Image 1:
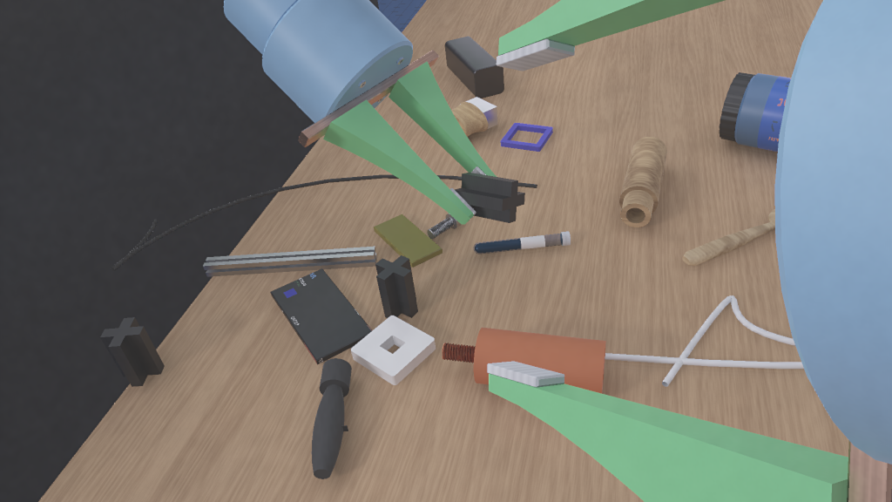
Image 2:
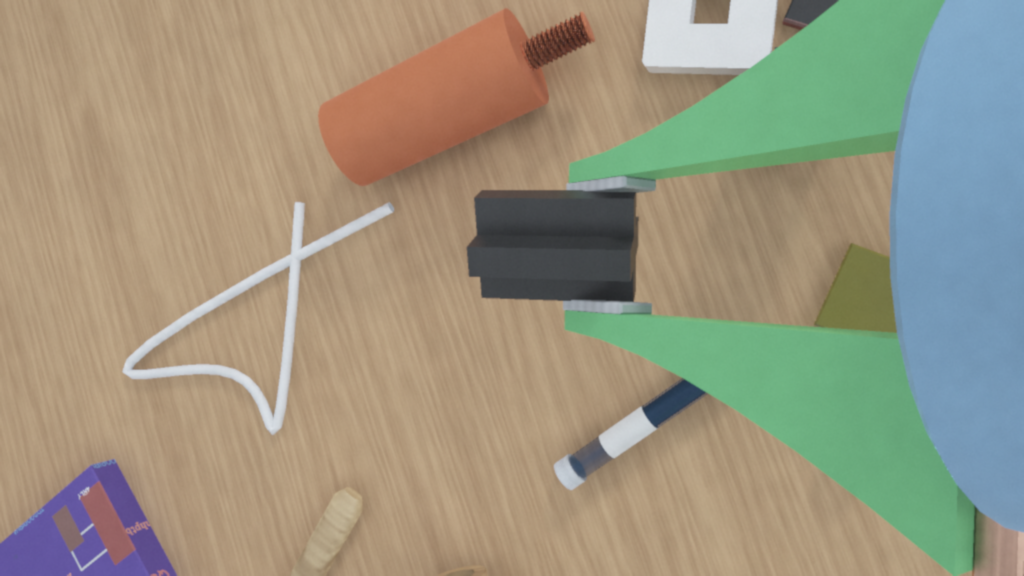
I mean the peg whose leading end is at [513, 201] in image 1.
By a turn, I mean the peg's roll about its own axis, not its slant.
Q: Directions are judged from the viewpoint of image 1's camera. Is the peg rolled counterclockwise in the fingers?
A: No
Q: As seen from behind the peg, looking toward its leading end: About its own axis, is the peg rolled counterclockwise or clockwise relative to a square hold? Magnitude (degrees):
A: Counterclockwise, 21°
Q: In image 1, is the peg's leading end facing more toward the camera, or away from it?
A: Toward
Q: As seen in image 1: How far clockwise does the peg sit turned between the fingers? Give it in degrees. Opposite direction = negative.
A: 21
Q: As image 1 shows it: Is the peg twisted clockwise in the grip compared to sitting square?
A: Yes
